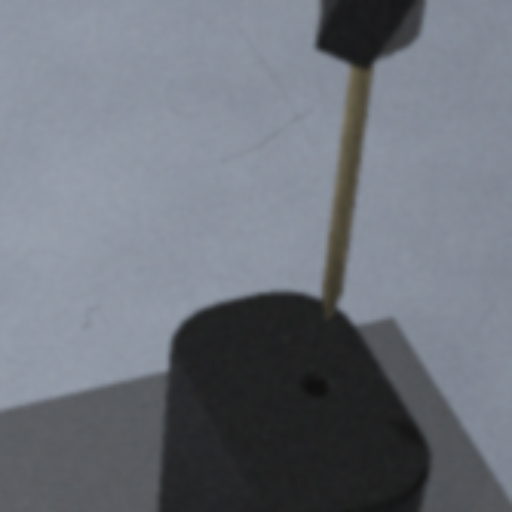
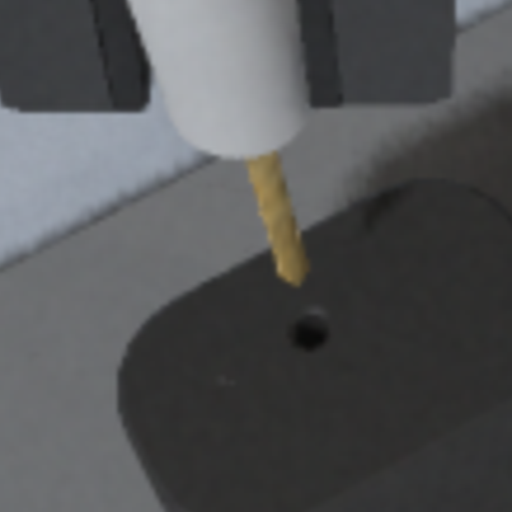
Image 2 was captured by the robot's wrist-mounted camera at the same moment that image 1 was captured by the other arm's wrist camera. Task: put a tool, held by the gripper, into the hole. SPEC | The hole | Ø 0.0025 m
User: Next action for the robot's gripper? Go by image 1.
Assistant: It's lined up and straight, so slide it straight in.
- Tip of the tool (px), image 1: (328, 317)
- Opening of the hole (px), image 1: (317, 384)
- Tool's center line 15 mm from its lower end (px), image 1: (346, 185)
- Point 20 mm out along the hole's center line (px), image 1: (345, 217)
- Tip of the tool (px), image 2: (297, 283)
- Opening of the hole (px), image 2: (310, 328)
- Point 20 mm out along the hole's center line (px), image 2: (279, 213)
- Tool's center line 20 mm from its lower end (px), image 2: (263, 164)
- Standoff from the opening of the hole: 8.4 mm
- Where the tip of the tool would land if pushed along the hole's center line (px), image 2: (309, 328)
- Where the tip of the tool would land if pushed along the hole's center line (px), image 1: (317, 384)
